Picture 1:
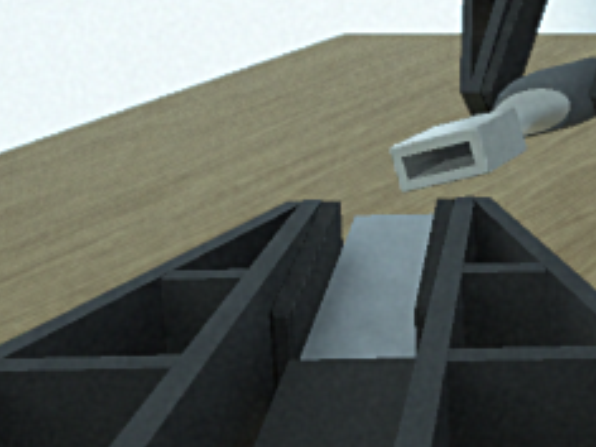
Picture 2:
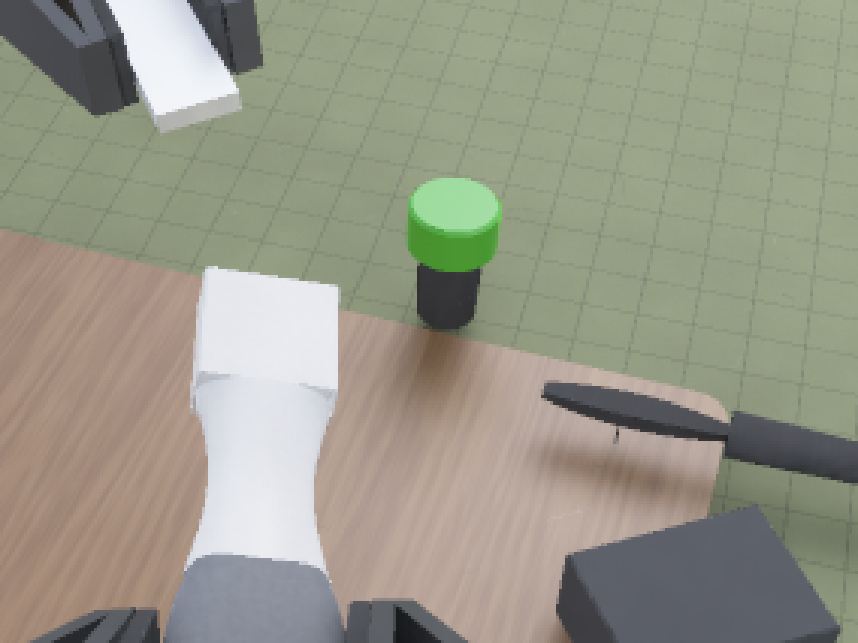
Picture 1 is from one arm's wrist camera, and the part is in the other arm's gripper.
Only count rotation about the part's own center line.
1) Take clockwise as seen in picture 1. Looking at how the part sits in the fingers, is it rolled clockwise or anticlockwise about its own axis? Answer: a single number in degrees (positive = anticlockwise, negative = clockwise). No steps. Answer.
+15

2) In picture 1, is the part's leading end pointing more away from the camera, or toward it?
Toward
